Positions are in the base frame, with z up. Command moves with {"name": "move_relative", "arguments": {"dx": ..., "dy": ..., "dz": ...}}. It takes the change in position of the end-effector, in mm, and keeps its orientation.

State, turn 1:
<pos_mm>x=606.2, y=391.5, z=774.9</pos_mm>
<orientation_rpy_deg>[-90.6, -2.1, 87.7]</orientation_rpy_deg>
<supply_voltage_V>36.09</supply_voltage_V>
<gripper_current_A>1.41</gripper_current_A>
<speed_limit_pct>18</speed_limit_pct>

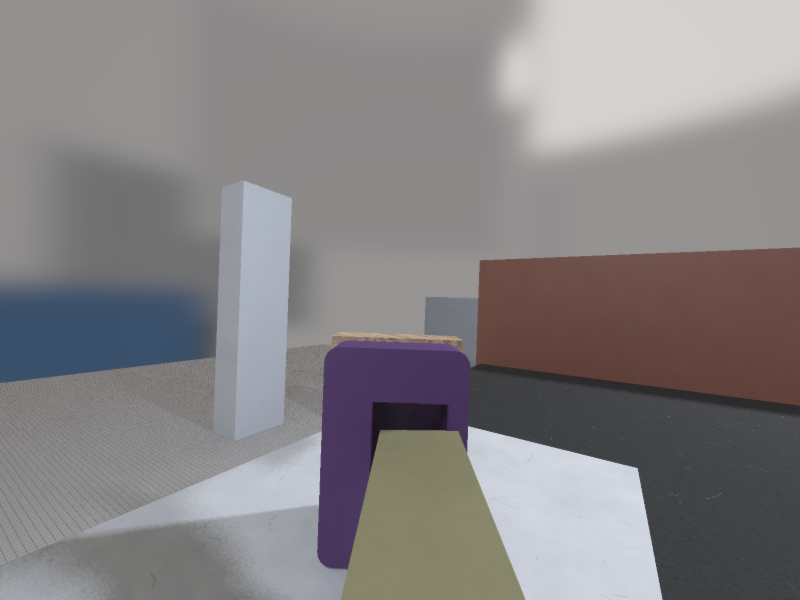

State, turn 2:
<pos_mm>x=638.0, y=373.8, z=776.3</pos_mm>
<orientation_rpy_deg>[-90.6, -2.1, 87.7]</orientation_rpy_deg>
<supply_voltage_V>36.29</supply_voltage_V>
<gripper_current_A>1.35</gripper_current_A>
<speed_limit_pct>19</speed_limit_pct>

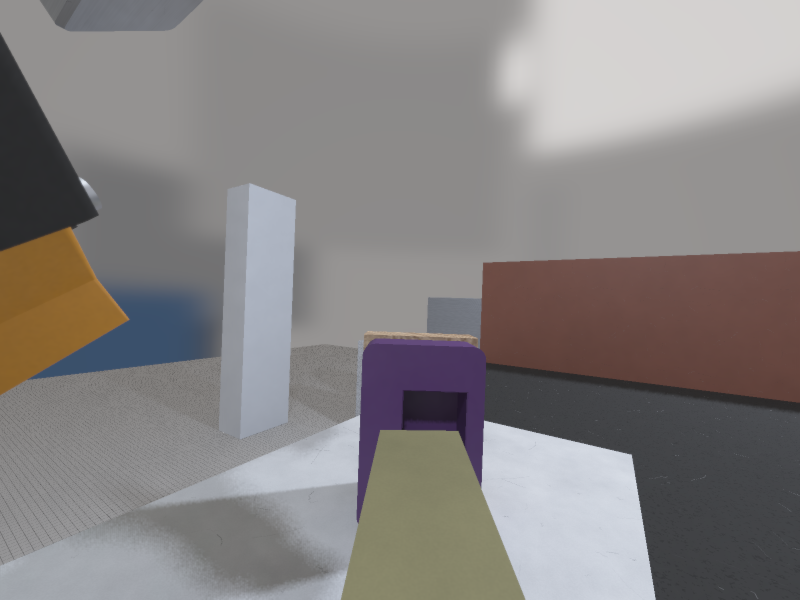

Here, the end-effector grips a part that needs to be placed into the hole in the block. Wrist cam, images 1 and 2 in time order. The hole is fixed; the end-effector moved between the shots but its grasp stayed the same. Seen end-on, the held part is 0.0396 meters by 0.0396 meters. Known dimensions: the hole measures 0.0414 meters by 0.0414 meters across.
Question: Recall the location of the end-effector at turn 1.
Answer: x=606.2, y=391.5, z=774.9
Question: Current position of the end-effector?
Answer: x=638.0, y=373.8, z=776.3
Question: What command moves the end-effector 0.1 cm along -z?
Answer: {"name": "move_relative", "arguments": {"dx": 0.0, "dy": 0.0, "dz": -1.0}}
